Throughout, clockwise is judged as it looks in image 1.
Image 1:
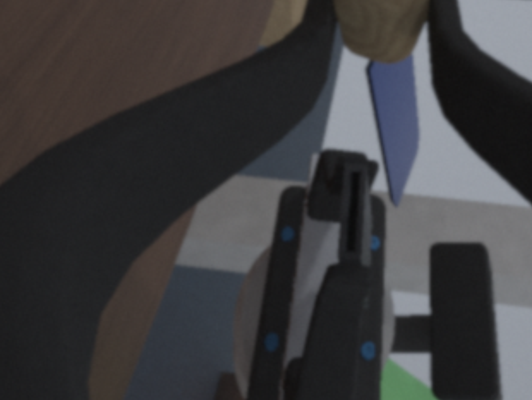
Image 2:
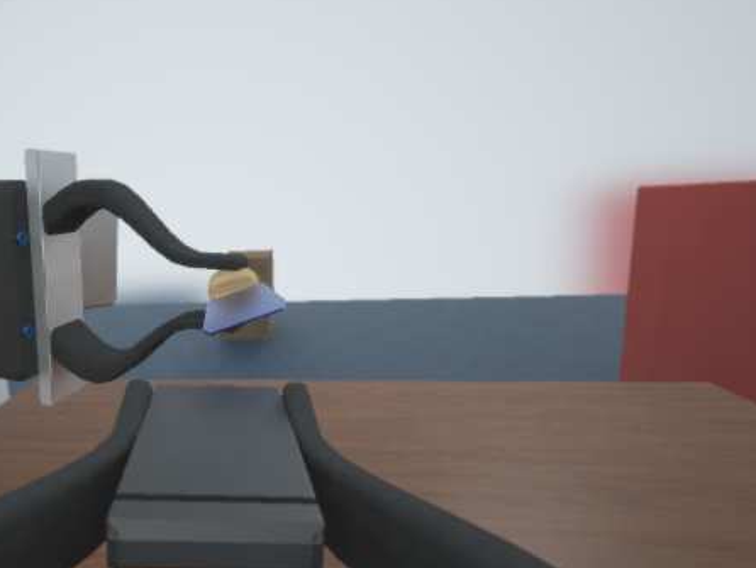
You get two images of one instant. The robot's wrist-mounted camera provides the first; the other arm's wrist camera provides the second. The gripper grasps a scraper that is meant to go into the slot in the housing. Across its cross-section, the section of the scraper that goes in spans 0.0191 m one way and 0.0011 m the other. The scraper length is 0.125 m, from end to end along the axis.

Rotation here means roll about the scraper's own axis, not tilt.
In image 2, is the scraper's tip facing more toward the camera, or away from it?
toward
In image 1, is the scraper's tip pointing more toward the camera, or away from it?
away
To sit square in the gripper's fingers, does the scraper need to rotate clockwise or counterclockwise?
counterclockwise
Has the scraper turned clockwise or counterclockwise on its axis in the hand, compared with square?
clockwise
